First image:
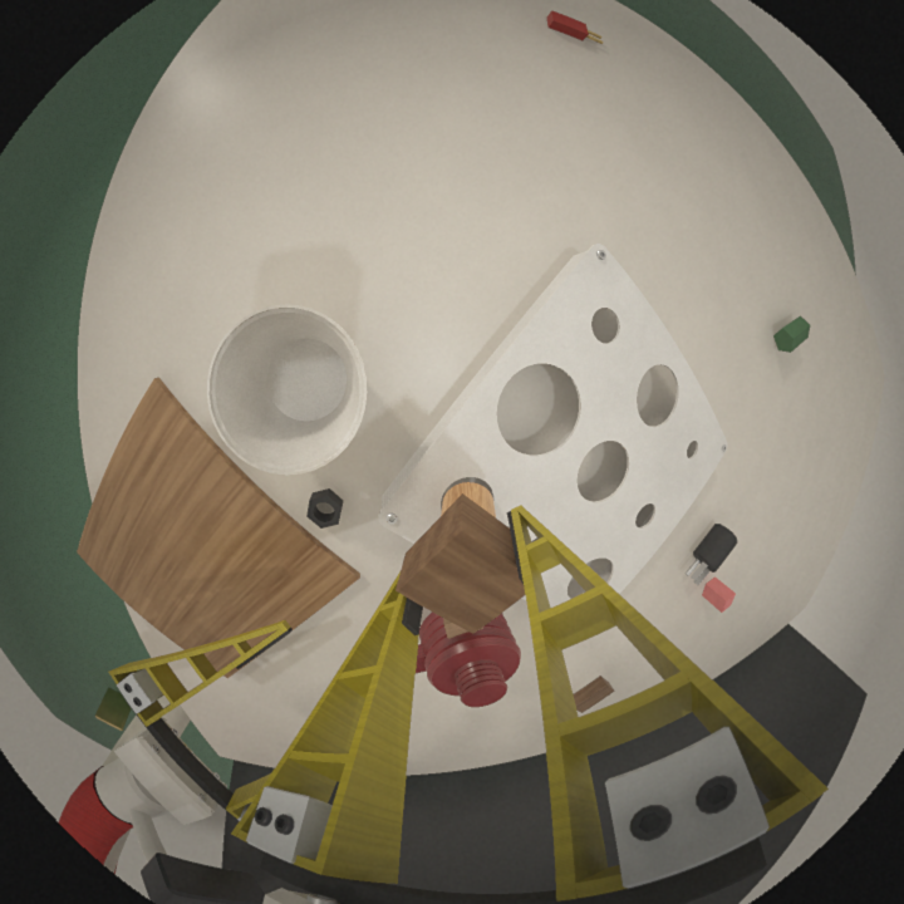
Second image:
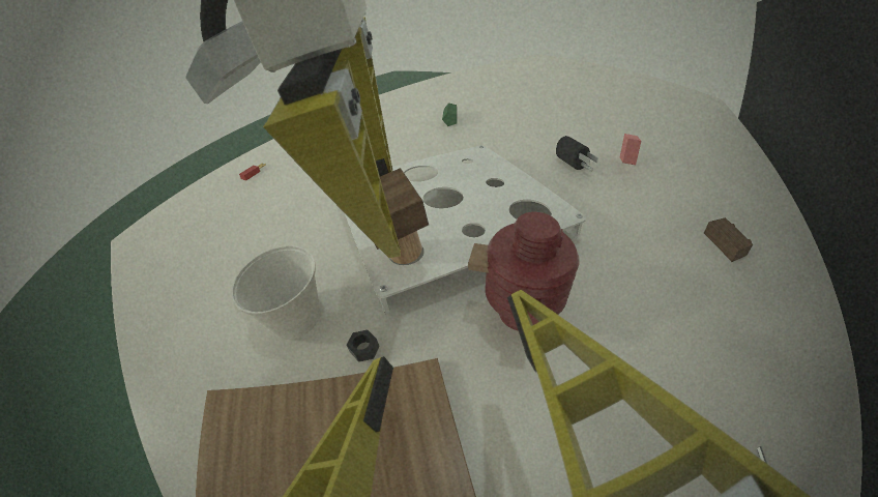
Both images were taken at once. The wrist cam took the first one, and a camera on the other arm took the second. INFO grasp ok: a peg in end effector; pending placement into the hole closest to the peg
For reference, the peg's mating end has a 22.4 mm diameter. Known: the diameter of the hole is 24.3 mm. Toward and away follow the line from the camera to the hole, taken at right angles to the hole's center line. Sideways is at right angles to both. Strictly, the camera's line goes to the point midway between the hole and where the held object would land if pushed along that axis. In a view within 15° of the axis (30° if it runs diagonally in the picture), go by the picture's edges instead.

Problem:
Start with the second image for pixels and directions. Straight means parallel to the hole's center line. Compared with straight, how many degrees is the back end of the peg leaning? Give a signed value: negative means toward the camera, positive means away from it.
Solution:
-13°
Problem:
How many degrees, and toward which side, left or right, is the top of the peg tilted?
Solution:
7 degrees, left
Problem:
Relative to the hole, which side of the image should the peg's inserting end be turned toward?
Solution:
Left
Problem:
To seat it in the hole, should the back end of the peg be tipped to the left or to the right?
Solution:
right
